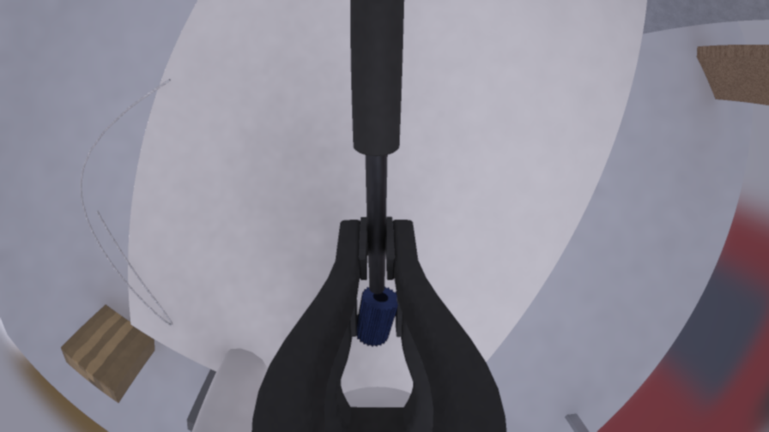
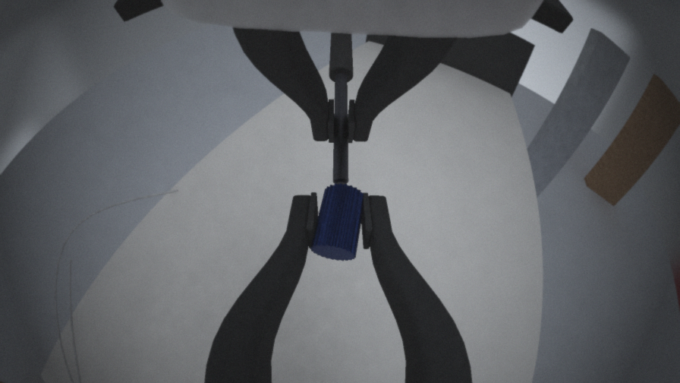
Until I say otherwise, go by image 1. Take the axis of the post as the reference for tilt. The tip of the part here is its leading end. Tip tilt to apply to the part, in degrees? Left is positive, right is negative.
+10°

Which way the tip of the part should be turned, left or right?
It should be turned to the left.

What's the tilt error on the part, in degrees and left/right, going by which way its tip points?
10° right

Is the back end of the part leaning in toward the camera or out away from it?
toward

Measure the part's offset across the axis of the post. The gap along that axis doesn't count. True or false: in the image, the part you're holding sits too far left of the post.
False

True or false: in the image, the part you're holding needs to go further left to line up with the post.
True

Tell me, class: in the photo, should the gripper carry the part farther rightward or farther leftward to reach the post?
It should carry it farther leftward.
